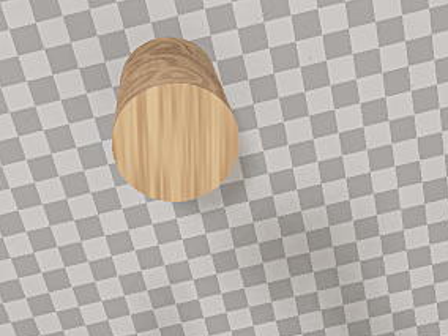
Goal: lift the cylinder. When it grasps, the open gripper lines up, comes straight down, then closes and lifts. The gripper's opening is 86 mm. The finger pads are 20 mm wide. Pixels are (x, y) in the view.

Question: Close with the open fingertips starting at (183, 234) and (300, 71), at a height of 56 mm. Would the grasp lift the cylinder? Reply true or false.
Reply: false
